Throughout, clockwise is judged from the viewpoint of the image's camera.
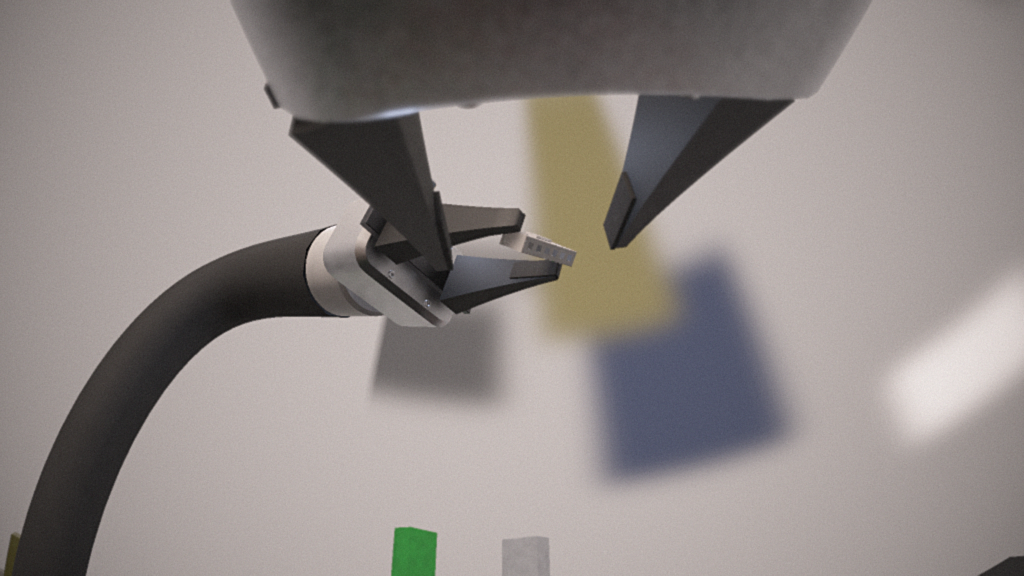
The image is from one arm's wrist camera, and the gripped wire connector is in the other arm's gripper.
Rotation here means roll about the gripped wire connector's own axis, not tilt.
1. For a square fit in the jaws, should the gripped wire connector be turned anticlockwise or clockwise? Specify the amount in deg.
Clockwise, 25°
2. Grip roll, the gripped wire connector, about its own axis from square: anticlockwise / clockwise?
Anticlockwise
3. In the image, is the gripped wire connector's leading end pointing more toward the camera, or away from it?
Toward
